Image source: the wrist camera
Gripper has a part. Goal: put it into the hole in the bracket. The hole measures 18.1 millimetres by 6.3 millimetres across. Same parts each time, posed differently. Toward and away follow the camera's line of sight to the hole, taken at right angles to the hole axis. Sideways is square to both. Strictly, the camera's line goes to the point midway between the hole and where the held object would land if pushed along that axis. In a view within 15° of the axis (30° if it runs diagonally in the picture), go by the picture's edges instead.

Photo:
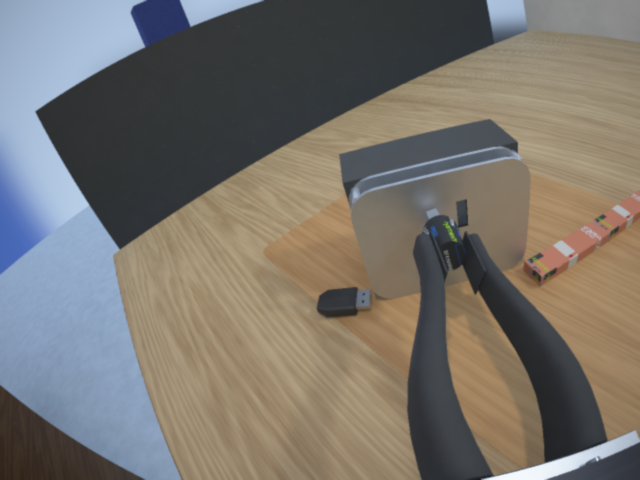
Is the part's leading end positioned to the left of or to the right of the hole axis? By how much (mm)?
15.9 mm left

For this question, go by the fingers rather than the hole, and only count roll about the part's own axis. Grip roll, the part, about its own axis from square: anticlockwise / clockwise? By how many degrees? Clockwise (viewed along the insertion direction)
25° anticlockwise

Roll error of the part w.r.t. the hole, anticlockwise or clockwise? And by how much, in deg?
8° anticlockwise

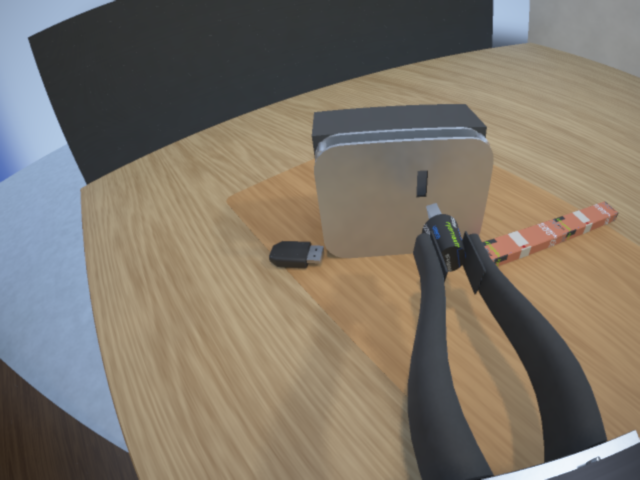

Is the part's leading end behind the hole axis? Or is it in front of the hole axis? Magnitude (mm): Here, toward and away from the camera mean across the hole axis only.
7.0 mm behind

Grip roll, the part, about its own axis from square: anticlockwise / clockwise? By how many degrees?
21° anticlockwise

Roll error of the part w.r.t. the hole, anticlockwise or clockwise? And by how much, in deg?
14° anticlockwise

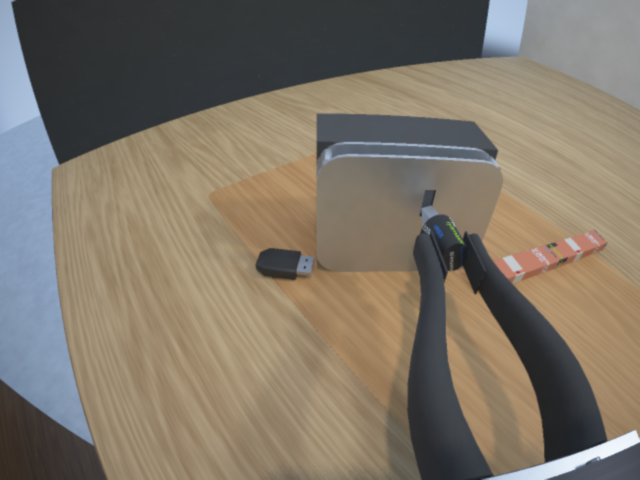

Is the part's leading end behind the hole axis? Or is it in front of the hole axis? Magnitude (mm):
3.2 mm behind

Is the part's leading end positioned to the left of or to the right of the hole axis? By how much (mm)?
3.4 mm left

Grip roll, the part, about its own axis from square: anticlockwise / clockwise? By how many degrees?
13° anticlockwise

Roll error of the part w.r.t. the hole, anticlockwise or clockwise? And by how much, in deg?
13° anticlockwise

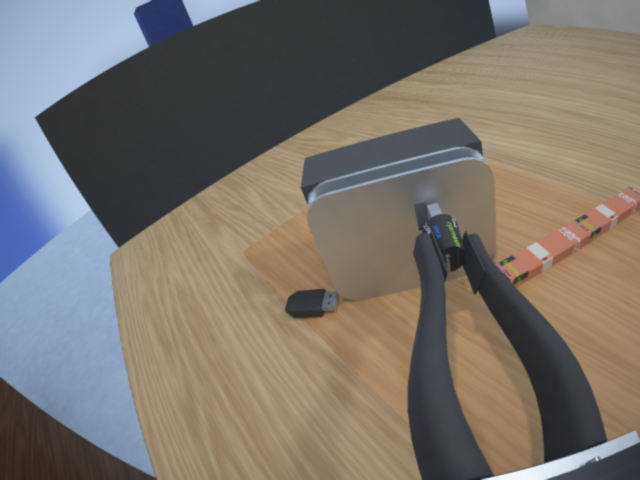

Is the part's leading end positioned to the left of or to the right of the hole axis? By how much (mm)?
5.9 mm right

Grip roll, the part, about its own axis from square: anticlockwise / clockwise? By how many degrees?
17° anticlockwise

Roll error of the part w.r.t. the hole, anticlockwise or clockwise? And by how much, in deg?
1° clockwise
